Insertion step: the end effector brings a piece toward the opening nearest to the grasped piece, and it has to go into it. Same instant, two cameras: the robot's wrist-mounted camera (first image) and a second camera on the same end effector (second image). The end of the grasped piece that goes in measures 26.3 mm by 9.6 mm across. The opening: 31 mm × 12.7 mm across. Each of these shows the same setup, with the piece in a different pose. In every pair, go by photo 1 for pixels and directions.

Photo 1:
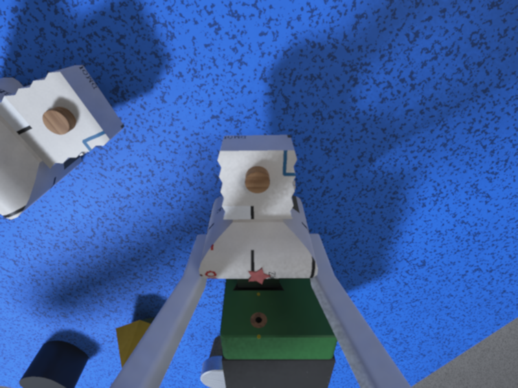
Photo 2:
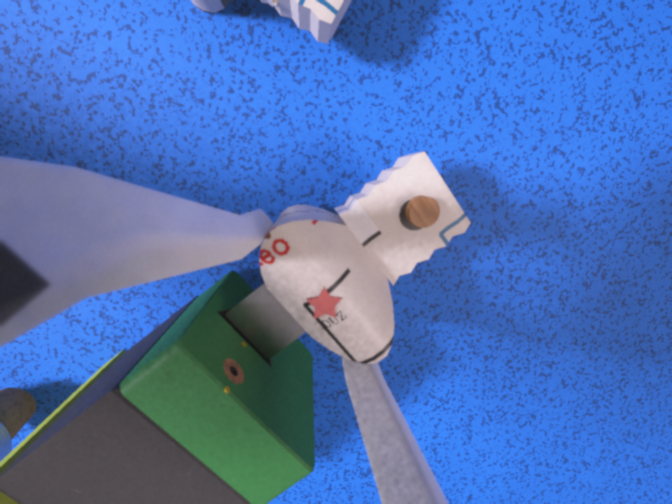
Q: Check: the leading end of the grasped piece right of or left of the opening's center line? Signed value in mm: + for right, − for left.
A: 0.0
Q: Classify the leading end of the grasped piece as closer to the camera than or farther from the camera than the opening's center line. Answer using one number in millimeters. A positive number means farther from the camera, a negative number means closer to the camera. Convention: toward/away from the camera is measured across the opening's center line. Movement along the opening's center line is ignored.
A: 0.0
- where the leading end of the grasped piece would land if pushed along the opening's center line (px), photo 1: [258, 281]

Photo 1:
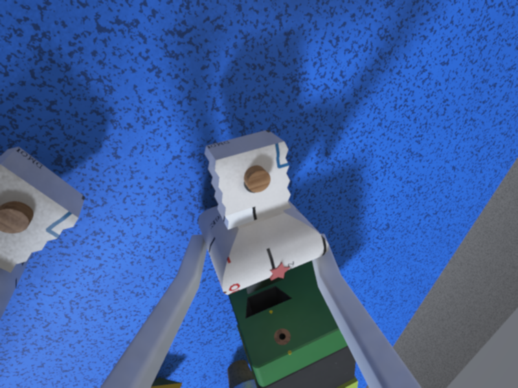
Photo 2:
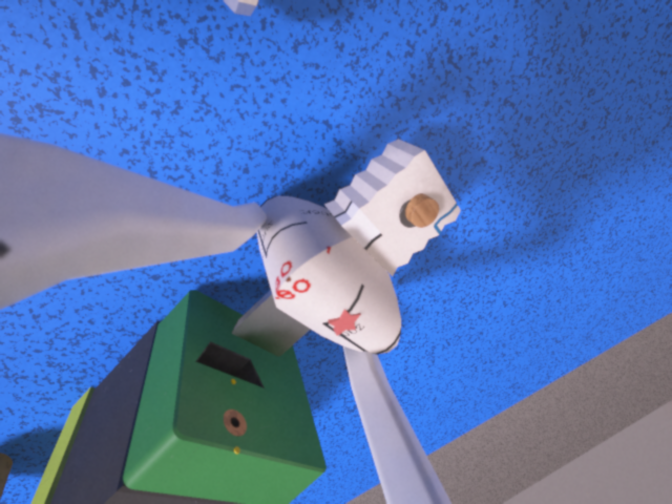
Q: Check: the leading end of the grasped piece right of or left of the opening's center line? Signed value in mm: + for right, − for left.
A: 1.7
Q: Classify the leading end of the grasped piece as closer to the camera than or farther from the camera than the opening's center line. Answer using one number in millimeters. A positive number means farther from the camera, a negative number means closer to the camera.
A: 5.5
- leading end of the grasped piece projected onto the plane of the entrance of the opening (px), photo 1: [266, 292]

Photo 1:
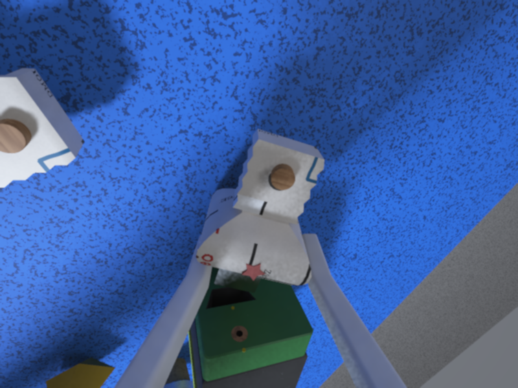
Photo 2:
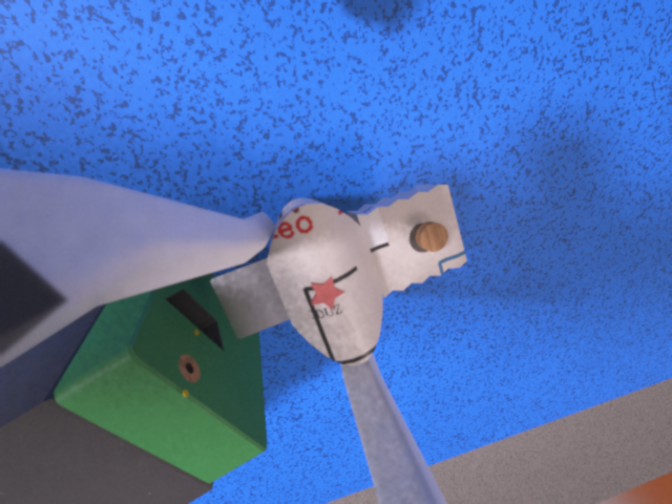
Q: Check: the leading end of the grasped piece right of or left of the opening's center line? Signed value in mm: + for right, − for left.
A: 2.6
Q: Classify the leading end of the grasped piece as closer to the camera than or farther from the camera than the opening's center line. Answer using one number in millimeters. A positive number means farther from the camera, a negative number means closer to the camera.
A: 1.7
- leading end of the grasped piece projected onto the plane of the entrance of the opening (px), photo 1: [233, 293]

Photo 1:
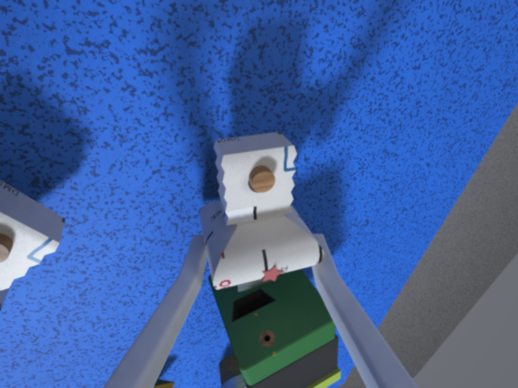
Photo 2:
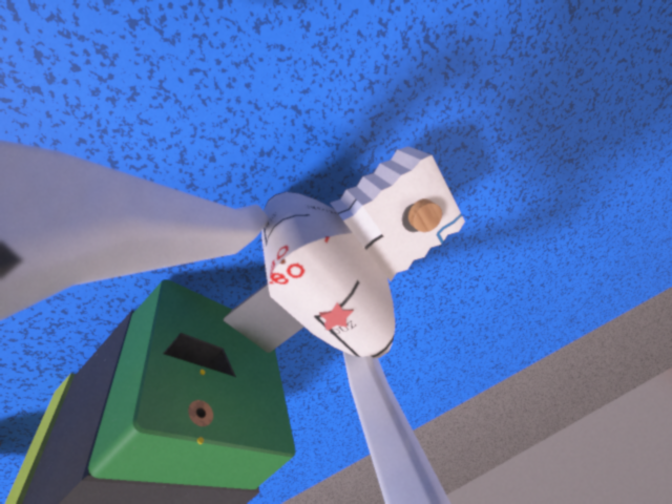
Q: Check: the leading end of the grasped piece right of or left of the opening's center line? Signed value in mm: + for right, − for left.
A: 7.4
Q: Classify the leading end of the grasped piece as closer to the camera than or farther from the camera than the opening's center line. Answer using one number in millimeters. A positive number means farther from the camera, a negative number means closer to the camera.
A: 1.5
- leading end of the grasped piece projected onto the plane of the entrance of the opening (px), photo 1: [260, 297]
